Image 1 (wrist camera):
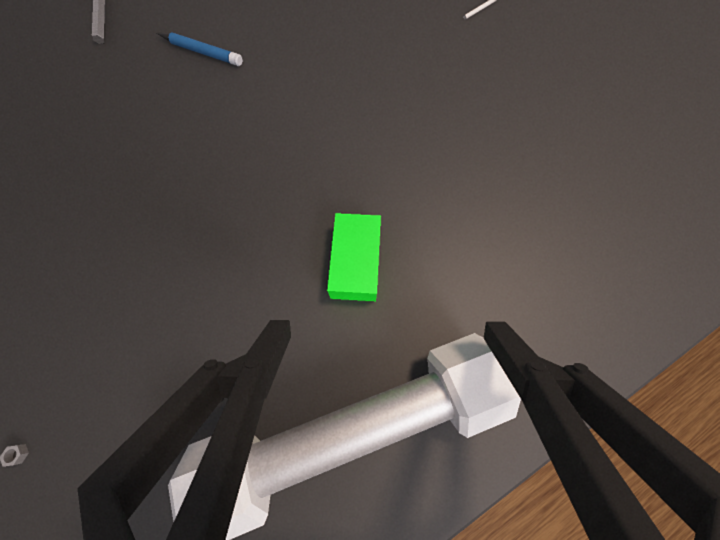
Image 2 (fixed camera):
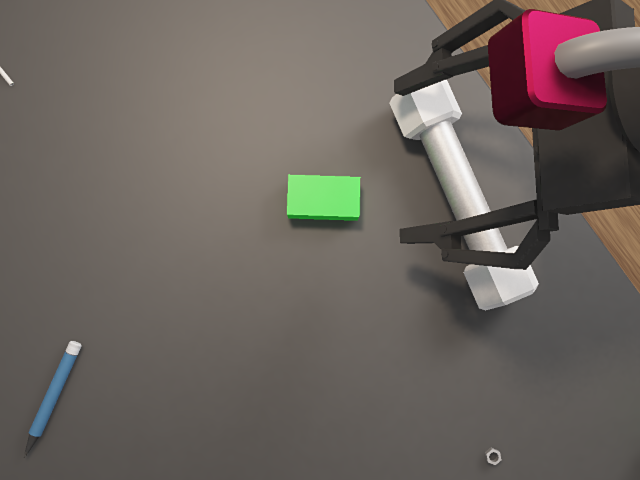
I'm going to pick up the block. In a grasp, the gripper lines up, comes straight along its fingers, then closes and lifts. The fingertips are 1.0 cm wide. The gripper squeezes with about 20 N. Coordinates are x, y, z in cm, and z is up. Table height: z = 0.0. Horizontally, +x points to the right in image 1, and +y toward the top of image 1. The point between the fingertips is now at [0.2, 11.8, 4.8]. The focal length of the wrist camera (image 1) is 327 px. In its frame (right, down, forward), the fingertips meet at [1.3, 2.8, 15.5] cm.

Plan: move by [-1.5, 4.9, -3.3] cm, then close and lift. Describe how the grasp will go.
It's held firmly, and lifts cleanly.

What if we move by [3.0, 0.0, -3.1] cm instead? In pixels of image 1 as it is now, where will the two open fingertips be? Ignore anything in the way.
[356, 337] and [520, 339]

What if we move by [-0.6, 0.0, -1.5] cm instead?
[285, 333] and [462, 335]

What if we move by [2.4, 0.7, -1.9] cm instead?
[343, 320] and [515, 322]

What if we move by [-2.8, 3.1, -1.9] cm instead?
[252, 279] and [416, 280]

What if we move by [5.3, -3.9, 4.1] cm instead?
[418, 429] and [713, 433]

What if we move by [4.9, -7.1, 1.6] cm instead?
[403, 520] and [666, 525]

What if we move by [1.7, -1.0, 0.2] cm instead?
[325, 349] and [527, 350]
